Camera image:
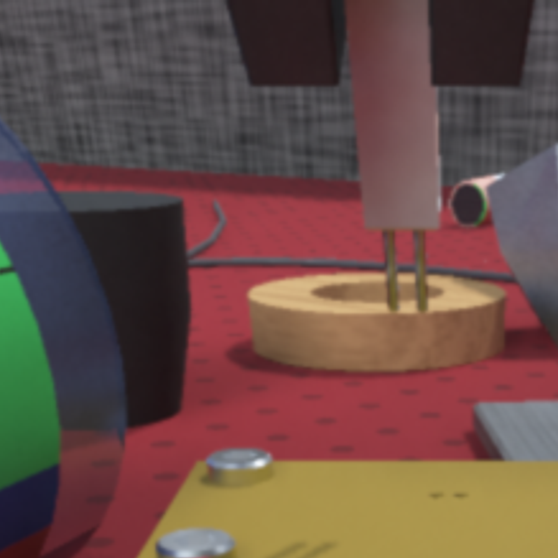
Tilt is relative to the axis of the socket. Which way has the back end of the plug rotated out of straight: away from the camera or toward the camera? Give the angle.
Toward the camera, 22°
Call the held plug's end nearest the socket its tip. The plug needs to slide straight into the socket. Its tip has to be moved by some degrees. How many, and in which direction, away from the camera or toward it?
22 degrees, toward the camera.
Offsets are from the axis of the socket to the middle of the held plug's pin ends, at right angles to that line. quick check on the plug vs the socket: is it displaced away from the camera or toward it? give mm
toward the camera, 4.5 mm
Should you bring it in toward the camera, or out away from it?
Out away from it
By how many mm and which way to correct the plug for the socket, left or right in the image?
3.4 mm right
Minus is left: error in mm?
-3.4 mm
